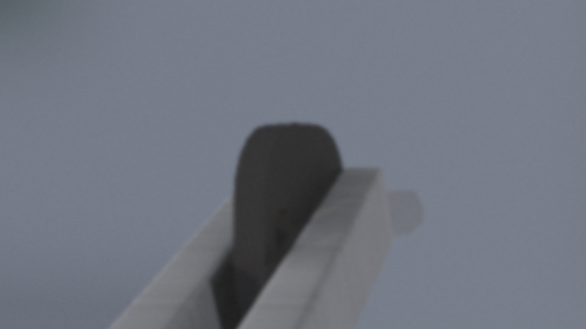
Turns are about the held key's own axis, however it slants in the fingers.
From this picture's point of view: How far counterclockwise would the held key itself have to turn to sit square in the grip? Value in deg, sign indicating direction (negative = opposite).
-4
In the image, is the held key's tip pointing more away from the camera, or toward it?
away
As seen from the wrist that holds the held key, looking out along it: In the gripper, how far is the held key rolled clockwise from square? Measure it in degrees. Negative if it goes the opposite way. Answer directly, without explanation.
-4
